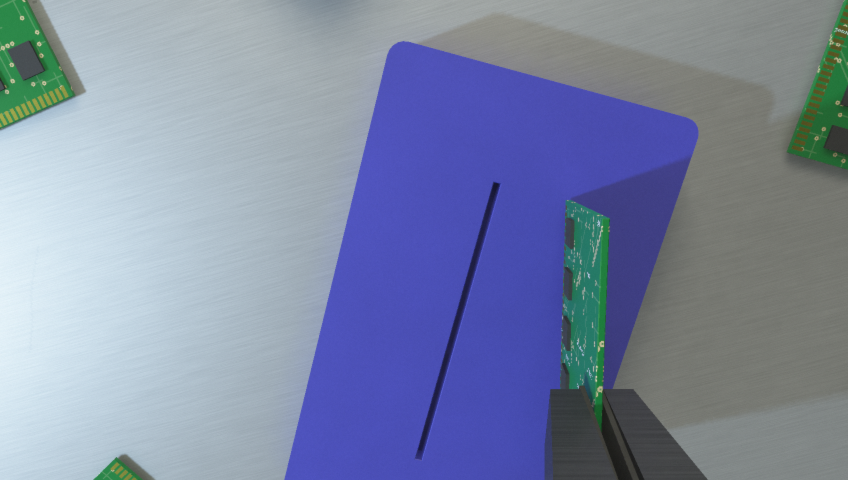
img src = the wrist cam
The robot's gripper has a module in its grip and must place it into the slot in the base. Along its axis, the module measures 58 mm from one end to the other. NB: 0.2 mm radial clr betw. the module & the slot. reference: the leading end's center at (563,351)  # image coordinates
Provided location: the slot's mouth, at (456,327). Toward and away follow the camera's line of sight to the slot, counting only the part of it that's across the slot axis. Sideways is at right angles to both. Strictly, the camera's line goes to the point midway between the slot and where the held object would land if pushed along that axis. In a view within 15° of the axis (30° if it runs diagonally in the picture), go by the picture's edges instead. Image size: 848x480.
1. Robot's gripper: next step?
Swing the module's back end 3 deg right and 6 deg farther from the camera, pivoting on its leading end. Twist it 15 deg clockwise, as seen from its back end. Shift the module 28 mm left and 17 mm closer to the camera. Then slide it straight in.
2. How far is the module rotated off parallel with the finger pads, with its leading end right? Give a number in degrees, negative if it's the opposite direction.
5
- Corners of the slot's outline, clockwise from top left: (492,188), (499,189), (423,455), (416,453)
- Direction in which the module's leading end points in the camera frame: [0.09, -0.13, 0.99]
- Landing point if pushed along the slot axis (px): (560,346)
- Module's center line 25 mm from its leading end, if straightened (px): (583,385)
